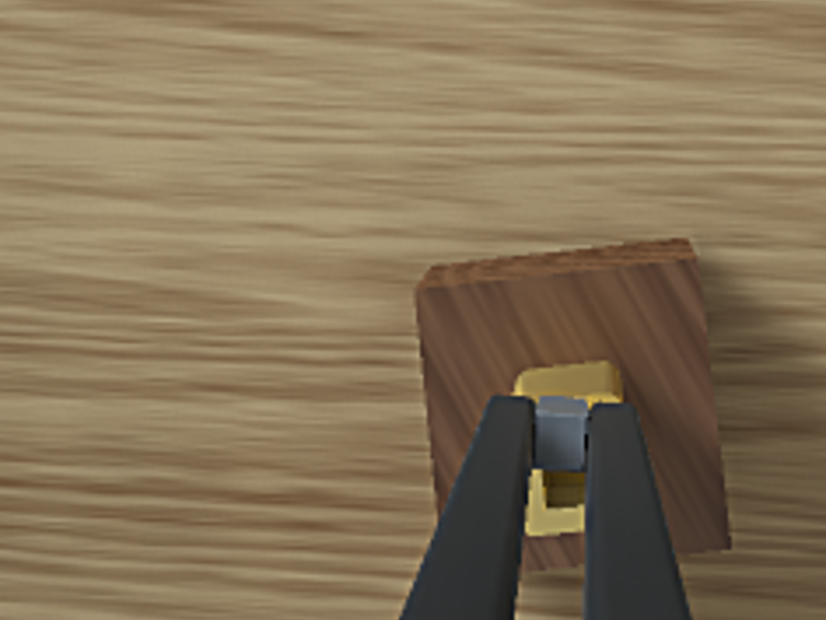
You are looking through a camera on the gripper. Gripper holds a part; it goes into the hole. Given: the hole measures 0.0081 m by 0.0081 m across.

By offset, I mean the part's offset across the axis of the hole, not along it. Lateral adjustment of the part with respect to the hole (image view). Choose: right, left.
Right
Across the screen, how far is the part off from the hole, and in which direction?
1.7 mm to the left
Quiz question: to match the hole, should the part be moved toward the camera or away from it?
Away from it
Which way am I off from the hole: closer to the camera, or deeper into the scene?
Closer to the camera.
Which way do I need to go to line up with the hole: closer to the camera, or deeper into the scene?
Deeper into the scene.
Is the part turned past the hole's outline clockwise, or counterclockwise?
clockwise
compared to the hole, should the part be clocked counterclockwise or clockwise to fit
counterclockwise
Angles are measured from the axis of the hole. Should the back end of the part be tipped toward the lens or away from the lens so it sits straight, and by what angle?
Away from the lens, 12.4°
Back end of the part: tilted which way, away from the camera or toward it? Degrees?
Toward the camera, 12.4°
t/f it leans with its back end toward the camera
true
